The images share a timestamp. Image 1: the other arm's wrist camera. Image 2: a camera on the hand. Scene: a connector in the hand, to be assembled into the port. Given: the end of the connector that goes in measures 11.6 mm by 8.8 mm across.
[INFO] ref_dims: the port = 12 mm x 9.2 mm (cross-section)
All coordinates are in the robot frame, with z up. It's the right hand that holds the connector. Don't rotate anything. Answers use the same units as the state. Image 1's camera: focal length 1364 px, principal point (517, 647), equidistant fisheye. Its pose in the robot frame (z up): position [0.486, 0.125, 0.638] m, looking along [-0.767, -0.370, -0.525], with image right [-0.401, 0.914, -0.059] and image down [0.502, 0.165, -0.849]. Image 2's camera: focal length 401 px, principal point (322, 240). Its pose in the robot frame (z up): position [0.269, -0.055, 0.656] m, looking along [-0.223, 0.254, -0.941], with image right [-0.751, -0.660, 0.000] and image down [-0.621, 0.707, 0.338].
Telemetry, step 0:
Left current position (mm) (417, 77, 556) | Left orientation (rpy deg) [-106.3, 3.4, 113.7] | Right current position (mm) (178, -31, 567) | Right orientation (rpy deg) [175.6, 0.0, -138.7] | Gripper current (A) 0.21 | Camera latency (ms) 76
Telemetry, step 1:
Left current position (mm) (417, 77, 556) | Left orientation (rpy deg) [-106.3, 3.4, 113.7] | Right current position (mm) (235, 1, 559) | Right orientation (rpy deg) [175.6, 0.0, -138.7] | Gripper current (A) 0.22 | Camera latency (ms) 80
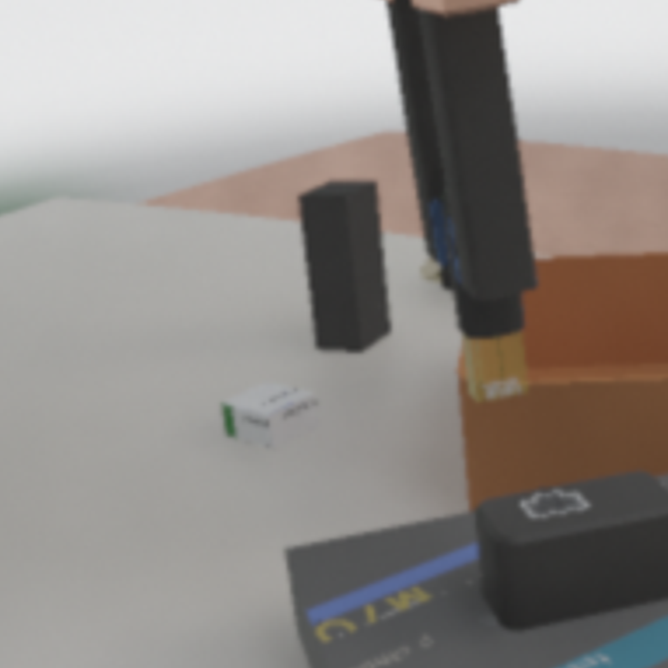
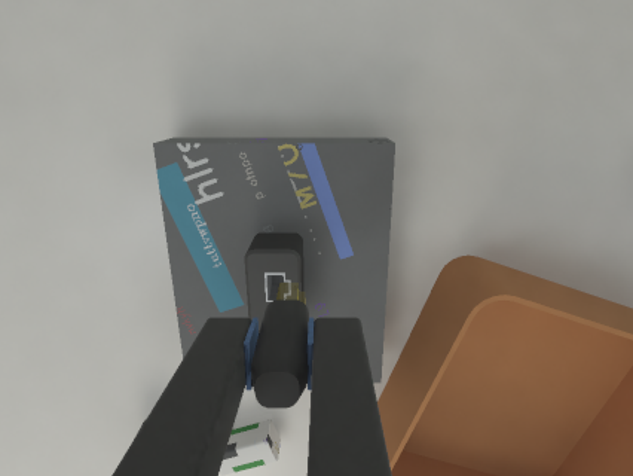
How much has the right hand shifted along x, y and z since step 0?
(57, 32, -8)

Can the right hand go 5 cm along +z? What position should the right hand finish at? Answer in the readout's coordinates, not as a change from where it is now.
(235, 1, 609)

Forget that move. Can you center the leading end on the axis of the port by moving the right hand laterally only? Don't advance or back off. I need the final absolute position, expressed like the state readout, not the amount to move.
(235, 13, 559)
